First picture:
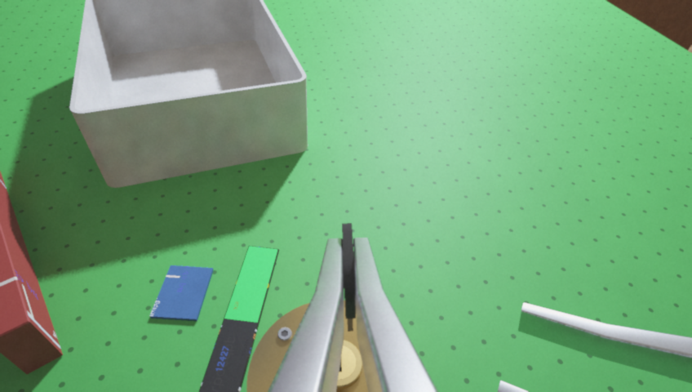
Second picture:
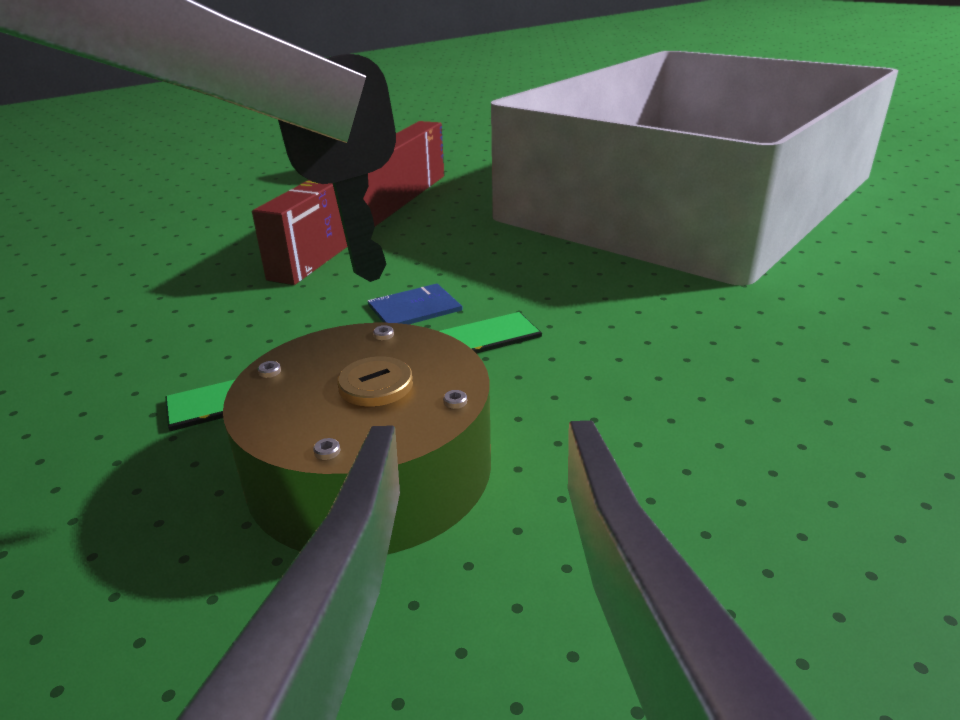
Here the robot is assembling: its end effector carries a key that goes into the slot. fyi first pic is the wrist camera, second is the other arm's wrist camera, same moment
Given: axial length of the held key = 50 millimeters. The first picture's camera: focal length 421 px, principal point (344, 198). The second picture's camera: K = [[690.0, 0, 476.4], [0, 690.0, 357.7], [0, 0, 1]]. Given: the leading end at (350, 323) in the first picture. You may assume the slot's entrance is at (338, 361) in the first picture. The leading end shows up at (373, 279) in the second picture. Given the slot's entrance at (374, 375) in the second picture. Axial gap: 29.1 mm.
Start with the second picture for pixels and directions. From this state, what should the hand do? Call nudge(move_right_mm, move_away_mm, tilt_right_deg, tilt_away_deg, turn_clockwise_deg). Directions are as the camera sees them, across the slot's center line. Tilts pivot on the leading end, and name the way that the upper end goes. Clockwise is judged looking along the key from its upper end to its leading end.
nudge(-2.5, 2.4, 5, -2, -1)
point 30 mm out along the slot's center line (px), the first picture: (341, 326)
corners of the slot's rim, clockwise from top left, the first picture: (335, 351), (341, 351), (341, 372), (336, 372)
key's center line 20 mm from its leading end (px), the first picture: (349, 298)
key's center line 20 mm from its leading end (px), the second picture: (355, 199)
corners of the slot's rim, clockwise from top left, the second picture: (358, 378), (387, 368), (390, 372), (361, 382)
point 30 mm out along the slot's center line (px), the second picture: (361, 272)
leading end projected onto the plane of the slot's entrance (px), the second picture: (384, 378)
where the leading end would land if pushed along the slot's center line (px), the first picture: (346, 358)
